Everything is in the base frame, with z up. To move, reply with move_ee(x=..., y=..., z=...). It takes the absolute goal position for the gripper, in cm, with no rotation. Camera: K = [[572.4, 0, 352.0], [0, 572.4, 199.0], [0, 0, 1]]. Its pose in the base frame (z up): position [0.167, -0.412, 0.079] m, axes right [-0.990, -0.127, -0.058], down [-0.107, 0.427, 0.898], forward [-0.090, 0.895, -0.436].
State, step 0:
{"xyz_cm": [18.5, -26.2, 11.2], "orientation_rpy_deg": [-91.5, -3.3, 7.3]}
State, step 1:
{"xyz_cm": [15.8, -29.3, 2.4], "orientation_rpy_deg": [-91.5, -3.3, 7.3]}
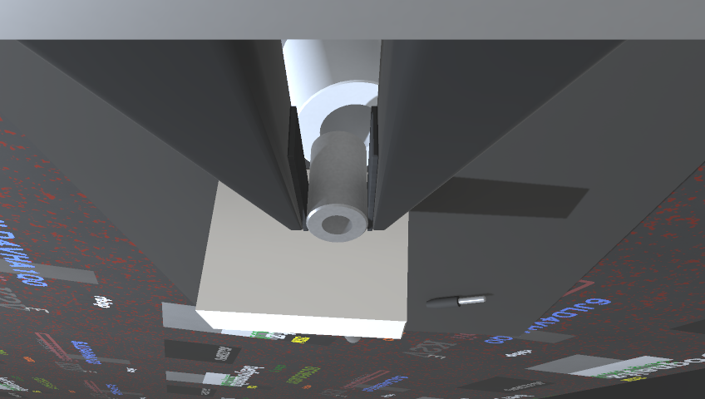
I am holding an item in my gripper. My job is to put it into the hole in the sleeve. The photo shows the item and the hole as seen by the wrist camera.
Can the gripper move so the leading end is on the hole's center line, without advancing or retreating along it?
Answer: move_ee(x=15.4, y=-29.3, z=2.3)

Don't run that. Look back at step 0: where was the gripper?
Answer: [18.5, -26.2, 11.2]
